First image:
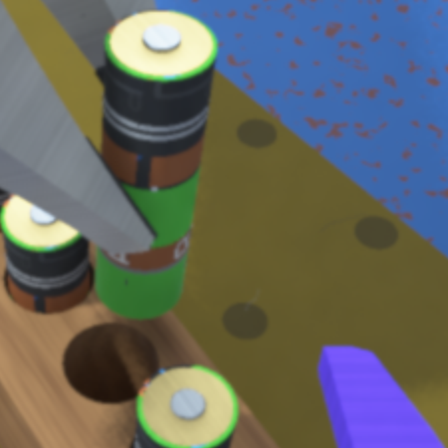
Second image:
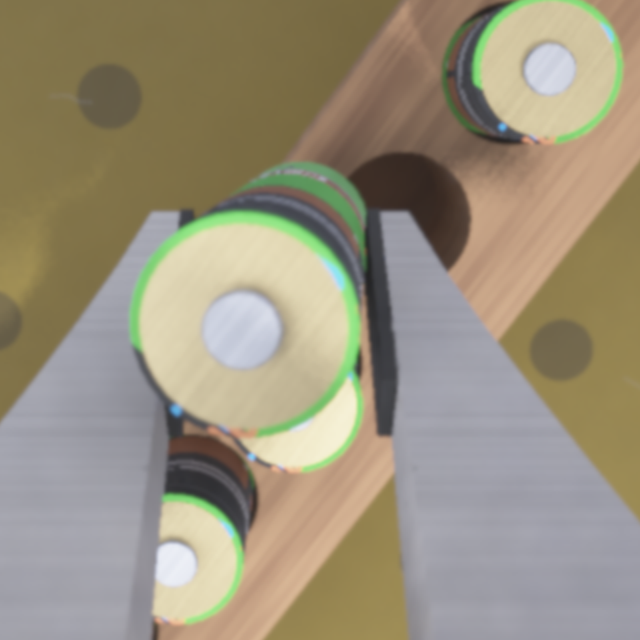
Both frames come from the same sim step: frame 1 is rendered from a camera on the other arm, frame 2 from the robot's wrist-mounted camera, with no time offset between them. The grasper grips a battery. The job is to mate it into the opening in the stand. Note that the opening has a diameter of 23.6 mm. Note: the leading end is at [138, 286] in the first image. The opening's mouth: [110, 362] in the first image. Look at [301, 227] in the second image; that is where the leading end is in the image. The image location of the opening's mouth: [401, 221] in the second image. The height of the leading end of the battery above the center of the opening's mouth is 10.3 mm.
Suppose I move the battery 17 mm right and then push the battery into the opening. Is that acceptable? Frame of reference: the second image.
No. Tilt the battery's rear end 4.0 degrees right, pivoting on its leading end. Then make that move, and push it straight in.
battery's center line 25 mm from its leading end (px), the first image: [145, 213]
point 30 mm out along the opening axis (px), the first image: [112, 288]
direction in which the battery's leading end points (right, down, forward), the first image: [0.00, 0.59, 0.81]
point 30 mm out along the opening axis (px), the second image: [421, 248]
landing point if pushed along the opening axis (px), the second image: [301, 219]
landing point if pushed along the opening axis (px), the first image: [137, 310]
